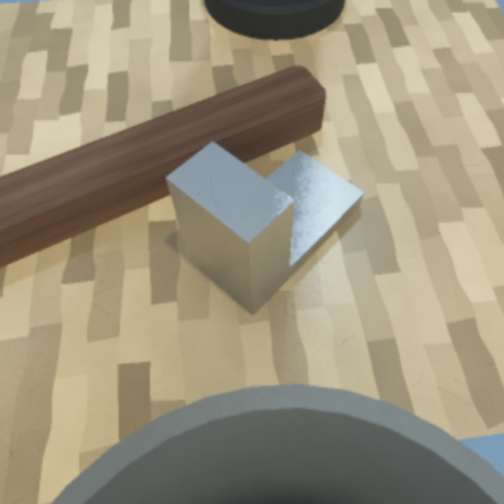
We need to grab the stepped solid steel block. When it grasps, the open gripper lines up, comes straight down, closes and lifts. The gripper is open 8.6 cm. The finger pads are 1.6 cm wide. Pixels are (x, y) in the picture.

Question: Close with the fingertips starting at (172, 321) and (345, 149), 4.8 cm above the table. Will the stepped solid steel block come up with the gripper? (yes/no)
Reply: yes
